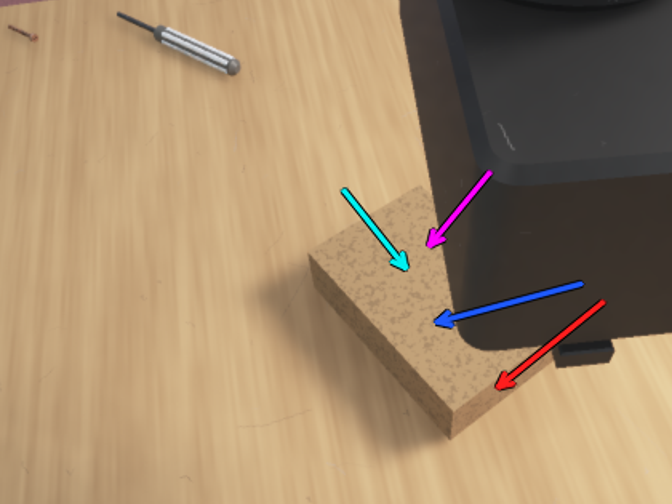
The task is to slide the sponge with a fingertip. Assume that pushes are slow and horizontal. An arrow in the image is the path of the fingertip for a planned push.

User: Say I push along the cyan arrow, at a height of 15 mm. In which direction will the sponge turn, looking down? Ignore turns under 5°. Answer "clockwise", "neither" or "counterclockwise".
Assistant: neither
